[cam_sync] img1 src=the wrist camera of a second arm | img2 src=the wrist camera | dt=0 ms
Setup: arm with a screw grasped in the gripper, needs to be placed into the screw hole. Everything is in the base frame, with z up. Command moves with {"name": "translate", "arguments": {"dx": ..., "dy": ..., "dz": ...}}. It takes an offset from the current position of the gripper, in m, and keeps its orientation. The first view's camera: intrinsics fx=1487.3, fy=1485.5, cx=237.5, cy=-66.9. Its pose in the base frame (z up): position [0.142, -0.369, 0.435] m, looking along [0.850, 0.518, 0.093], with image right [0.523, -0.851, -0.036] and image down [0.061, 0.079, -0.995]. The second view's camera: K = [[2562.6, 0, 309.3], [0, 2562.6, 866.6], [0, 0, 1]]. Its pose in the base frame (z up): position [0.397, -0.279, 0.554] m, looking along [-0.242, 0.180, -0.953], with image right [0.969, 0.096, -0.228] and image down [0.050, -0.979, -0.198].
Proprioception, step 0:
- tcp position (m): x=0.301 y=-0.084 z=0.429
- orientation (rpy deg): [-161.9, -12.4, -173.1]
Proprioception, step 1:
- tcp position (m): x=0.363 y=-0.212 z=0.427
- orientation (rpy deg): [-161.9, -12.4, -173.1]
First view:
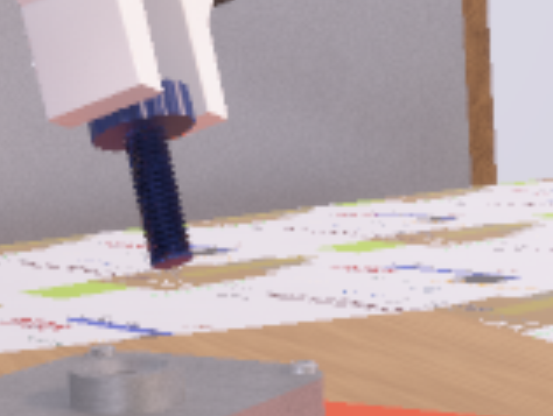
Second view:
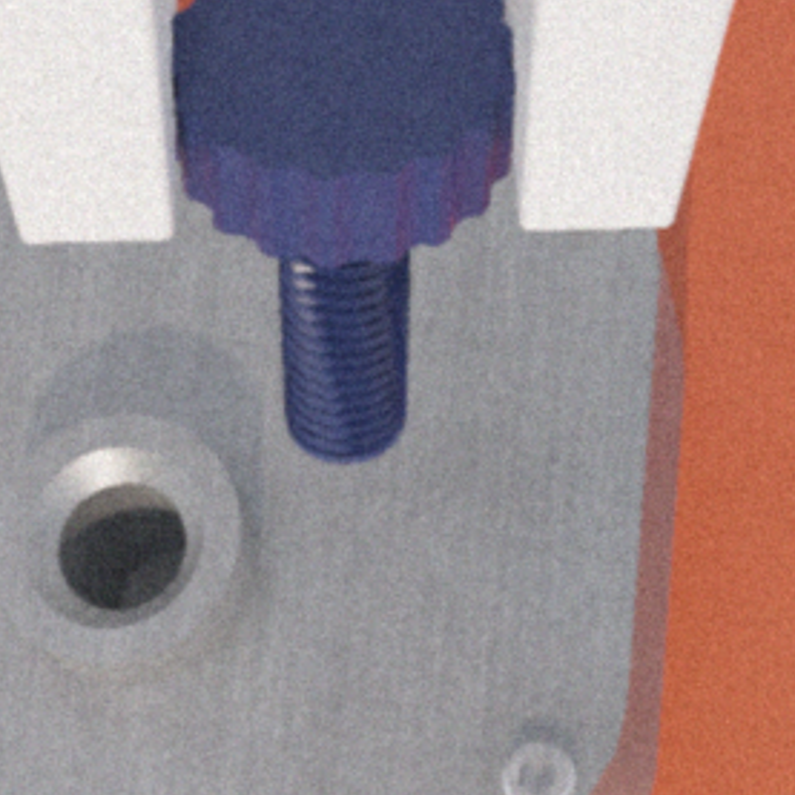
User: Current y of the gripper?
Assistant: -0.212 m
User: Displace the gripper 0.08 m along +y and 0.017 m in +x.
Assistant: {"name": "translate", "arguments": {"dx": 0.017, "dy": 0.080, "dz": 0.000}}
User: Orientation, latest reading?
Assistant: [-161.9, -12.4, -173.1]
